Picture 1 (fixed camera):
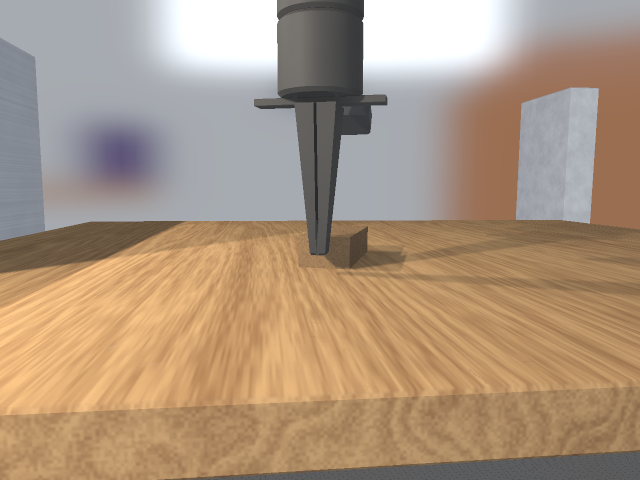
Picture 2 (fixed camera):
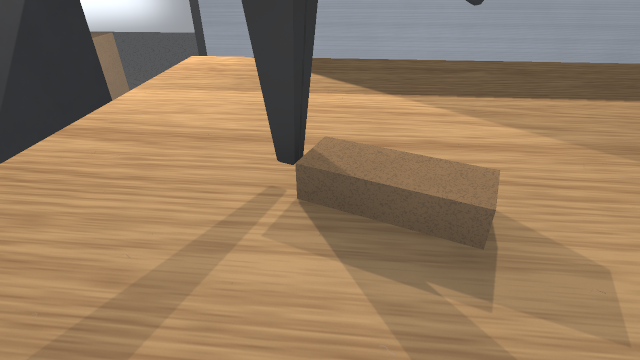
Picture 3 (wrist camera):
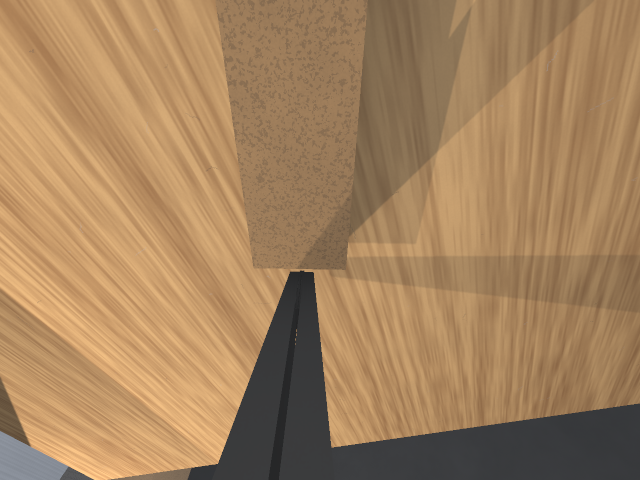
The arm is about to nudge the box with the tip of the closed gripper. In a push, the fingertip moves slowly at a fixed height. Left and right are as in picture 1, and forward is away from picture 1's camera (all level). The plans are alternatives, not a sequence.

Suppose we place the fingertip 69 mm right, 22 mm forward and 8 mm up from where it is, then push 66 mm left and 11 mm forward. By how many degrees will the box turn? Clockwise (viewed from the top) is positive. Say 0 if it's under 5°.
25

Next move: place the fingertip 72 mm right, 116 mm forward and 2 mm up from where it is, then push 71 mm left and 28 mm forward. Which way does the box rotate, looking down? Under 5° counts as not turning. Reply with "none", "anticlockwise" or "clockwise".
anticlockwise

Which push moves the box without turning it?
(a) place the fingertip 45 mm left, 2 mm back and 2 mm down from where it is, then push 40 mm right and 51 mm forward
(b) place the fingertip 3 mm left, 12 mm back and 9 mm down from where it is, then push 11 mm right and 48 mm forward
(b)

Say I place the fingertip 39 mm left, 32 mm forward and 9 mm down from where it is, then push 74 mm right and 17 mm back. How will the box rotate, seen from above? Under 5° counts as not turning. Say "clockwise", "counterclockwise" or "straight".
counterclockwise

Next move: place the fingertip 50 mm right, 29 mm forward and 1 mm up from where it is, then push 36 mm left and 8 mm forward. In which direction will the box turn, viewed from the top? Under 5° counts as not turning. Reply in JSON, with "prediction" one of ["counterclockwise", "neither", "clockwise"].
{"prediction": "clockwise"}

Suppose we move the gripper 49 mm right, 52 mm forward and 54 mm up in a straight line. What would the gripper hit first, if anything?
The box

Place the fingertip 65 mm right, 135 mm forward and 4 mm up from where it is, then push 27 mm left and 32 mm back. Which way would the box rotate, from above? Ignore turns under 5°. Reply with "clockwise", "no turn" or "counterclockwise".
counterclockwise

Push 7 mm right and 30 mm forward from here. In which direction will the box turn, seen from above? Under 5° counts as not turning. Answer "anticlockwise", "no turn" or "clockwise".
no turn

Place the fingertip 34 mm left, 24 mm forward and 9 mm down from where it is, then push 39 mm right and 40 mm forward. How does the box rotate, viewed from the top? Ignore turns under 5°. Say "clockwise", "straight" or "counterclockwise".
counterclockwise

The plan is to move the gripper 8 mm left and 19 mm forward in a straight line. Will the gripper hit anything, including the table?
Yes
